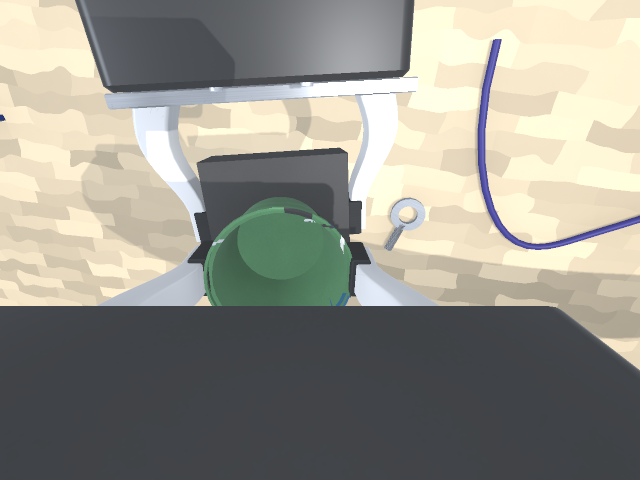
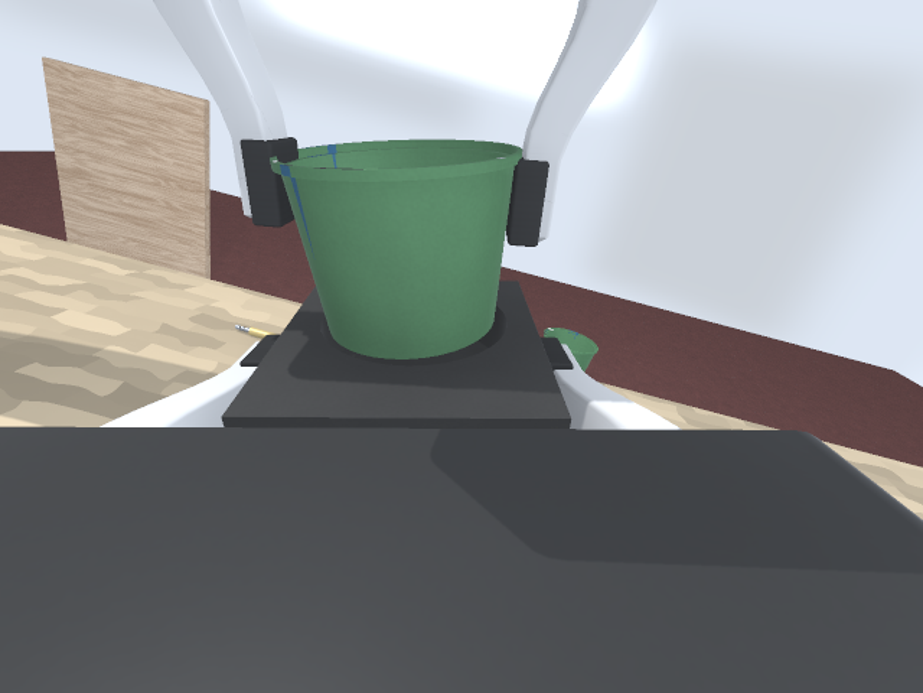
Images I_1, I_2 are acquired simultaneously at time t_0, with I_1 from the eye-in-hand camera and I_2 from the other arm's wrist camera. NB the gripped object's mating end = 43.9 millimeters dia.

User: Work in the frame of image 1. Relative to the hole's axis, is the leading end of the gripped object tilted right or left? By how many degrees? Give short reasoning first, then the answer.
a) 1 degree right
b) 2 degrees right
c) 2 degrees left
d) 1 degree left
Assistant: Leading end at (281, 240)
30 mm back along its center line: (281, 266)
If it were straight, that would be at (277, 268)
The difference has a component of 3.2 px right
At about 2.5 px/mm, that's 3.2 / 2.5 = 1.3 mm
Its rear end leans asin(1.3 / 30) = 2° that way, so its leading end points left
Answer: c

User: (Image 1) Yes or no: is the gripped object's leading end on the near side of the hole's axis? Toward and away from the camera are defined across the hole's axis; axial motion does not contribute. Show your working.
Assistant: Image 1: leading end at (281, 240), hole at (282, 249)
Image 2: leading end at (413, 317), hole at (415, 318)
Let g be the gap along the axis, d the offset away from image 1's camera, and s the offset to the right in image 1
s ≈ -1.1 mm
In image 1 it looks -4.4 mm out along the axis: 0.4 g + 0.92 d + 0.01 s = -4.4
In image 2 it looks 0.3 mm out along the axis: 0.9 g + 0.41 d + 0.12 s = 0.3
Solving: g = 3.3 mm, d = -6.2 mm
Answer: Yes

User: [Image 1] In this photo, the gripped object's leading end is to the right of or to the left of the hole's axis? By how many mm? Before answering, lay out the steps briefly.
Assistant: Leading end at (281, 240), hole at (282, 249)
Gap along the axis ≈ 3.3 mm
Pushed straight in, it lands at (281, 238)
Its miss has a component of 2.1 px left
Scale that way ≈ 1.99 px/mm
Offset = 2.1 / 1.99 = 1.1 mm
Answer: 1.1 mm left

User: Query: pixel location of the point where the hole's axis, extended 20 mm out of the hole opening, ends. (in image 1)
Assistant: (280, 267)

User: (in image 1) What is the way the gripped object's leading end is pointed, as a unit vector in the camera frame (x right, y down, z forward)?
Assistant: [-0.12, -0.35, 0.93]

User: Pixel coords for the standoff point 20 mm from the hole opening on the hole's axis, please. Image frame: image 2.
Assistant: (413, 249)

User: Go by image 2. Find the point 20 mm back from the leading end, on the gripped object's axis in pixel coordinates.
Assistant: (407, 244)

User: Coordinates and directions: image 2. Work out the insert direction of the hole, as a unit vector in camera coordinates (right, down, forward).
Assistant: [-0.03, 0.88, 0.48]

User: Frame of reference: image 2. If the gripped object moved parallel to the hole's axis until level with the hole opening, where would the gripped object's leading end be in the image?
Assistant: (413, 327)

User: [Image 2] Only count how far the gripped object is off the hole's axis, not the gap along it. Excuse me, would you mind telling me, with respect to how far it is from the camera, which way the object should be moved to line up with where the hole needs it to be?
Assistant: Farther from the camera

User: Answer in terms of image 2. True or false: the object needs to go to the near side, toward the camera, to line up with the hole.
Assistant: False
